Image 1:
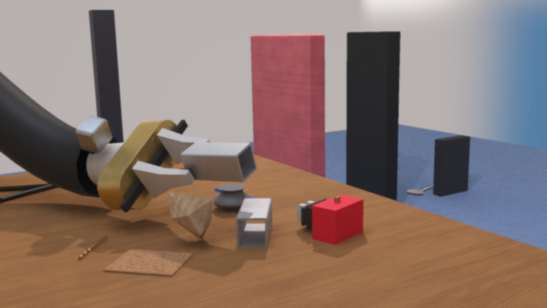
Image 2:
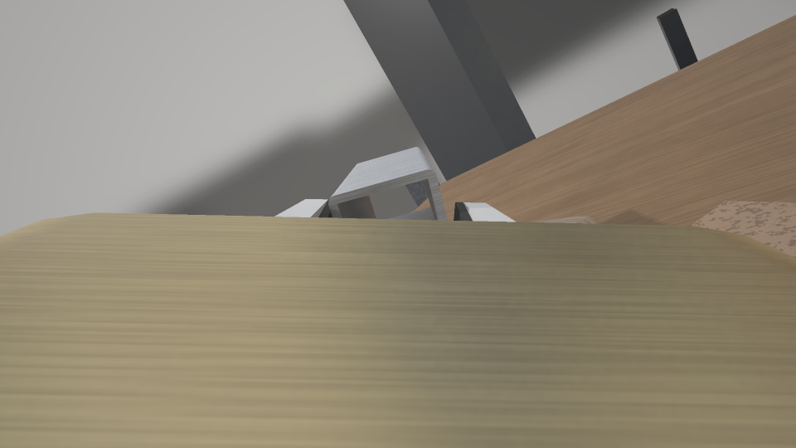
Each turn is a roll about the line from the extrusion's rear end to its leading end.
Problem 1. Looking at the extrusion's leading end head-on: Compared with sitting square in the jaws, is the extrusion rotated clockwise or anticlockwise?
Clockwise

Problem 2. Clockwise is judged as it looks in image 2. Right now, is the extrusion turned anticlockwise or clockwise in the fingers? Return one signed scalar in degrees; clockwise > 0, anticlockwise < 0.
-17

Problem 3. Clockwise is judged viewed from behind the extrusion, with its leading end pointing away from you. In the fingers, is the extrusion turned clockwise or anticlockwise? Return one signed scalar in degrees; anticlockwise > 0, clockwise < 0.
17
